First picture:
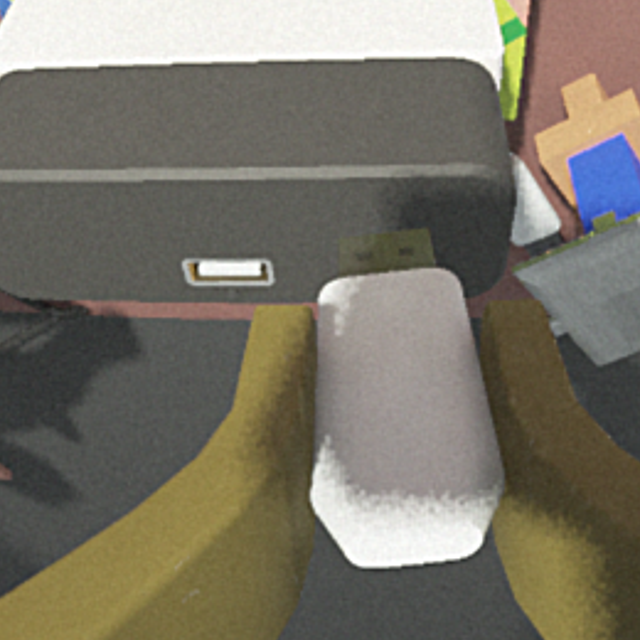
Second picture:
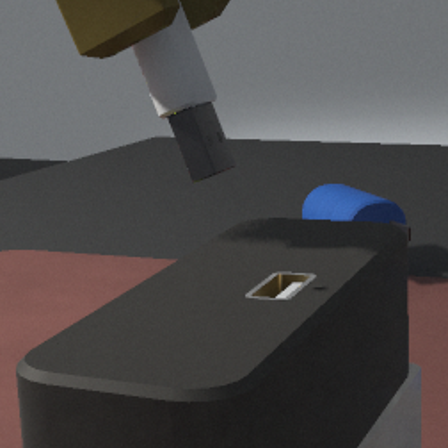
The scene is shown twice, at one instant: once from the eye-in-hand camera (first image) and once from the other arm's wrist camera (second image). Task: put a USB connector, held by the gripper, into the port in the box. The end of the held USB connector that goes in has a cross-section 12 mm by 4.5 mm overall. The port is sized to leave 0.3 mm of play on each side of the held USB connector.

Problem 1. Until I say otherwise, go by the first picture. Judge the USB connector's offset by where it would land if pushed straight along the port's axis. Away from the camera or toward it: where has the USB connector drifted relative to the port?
Toward it
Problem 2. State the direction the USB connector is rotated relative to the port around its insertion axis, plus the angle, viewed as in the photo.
counterclockwise, 5.3°
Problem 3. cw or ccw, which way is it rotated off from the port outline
ccw
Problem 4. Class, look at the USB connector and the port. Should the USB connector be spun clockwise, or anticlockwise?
clockwise
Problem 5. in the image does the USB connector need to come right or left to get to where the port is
left
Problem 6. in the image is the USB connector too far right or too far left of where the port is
too far right
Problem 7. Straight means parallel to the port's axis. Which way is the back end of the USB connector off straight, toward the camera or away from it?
Toward the camera, by 21.0°.
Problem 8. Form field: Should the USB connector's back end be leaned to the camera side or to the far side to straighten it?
The back end should be leaned 21.0° to the far side.
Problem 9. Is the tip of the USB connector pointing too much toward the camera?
No
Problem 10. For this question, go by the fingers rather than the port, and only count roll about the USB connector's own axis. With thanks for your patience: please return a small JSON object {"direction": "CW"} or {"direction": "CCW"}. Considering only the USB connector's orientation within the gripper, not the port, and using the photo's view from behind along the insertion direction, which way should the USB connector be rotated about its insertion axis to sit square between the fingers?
{"direction": "CW"}
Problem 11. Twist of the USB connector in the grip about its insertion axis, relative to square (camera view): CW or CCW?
CCW
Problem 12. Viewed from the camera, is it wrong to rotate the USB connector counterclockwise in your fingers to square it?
Yes
